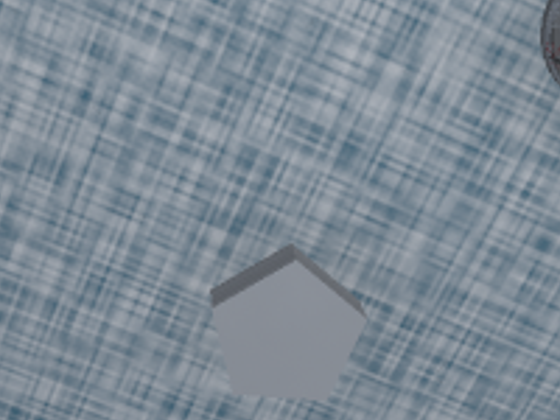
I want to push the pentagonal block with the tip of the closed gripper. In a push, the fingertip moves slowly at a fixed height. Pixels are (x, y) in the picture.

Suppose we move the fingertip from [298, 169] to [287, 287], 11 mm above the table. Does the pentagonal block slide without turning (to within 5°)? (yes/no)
yes

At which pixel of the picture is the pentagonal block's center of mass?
[284, 327]
